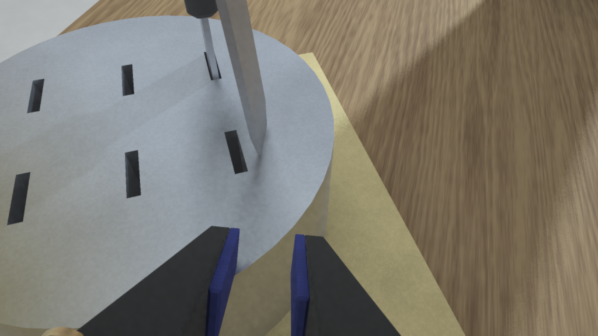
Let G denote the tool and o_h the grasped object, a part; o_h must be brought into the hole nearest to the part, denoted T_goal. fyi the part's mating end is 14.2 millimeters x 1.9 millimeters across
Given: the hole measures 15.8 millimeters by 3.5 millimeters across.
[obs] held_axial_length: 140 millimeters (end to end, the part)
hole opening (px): (235, 151)
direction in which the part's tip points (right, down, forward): [0.07, 0.63, 0.77]
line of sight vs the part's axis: 43.8°
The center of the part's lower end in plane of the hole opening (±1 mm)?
yes
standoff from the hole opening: 0.3 mm
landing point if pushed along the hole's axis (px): (262, 140)
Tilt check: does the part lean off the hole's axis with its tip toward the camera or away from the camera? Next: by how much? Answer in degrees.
away, 0.3°
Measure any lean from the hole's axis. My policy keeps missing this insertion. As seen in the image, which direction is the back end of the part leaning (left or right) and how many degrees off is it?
Left, 4.6 degrees
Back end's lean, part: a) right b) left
b
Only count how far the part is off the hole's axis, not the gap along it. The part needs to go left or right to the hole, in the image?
Left
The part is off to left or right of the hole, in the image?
Right
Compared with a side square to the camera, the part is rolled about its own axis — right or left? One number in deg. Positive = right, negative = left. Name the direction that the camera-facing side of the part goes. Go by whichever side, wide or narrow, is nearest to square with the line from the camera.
-16.8
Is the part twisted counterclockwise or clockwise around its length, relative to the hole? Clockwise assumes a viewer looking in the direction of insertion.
clockwise
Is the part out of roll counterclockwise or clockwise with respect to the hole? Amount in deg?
clockwise, 21.4°
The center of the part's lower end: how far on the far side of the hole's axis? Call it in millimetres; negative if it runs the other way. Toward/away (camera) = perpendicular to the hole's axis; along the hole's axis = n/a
2.7
